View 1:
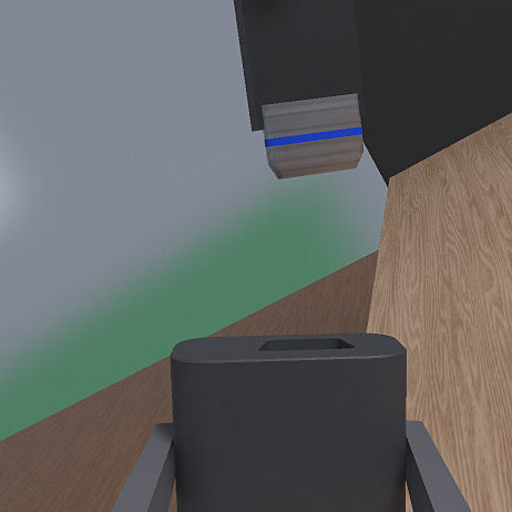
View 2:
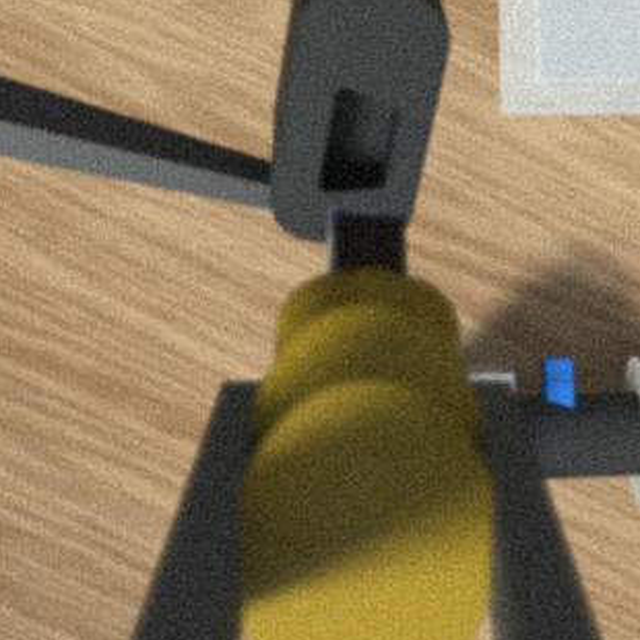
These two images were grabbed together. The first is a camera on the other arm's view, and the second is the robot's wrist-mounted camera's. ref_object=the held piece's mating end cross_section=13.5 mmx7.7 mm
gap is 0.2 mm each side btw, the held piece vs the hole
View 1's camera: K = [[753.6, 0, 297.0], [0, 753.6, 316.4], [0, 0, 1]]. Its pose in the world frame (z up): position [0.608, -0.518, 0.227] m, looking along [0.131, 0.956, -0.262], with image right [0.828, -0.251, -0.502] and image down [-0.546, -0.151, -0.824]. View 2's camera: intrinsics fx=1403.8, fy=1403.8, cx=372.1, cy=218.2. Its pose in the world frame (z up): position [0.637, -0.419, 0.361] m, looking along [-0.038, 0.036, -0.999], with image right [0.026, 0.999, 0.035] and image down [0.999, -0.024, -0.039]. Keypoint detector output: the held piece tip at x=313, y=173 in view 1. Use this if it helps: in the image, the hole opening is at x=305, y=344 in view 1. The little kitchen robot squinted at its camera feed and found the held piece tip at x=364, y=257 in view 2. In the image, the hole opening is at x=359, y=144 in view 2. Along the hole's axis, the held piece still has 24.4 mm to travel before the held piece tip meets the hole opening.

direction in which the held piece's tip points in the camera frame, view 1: [0.13, 0.97, 0.23]
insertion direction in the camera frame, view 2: [-0.04, -0.47, 0.88]
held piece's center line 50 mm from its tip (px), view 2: x=364, y=527
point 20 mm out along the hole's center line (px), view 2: x=366, y=224
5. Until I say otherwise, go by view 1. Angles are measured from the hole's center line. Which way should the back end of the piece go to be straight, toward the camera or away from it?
Away from the camera, by 4°.
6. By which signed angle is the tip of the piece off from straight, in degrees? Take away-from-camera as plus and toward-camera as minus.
+4°
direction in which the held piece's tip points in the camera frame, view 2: [0.00, -0.36, 0.93]
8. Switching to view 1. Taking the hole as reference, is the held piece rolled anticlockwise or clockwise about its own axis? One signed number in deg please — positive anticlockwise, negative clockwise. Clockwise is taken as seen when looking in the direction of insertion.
7
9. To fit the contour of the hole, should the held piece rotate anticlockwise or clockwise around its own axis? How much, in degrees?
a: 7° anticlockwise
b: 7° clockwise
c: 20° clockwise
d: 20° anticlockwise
b
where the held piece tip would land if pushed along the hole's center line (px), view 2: x=357, y=156
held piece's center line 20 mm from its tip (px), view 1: x=295, y=23
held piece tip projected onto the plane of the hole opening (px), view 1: x=315, y=344
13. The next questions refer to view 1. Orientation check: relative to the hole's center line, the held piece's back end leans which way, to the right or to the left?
left
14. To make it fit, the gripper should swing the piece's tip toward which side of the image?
Left
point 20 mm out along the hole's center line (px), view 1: x=303, y=205
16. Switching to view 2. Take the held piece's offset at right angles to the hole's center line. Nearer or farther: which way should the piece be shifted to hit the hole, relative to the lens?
Nearer
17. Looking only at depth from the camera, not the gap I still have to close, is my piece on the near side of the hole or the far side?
It's on the far side.
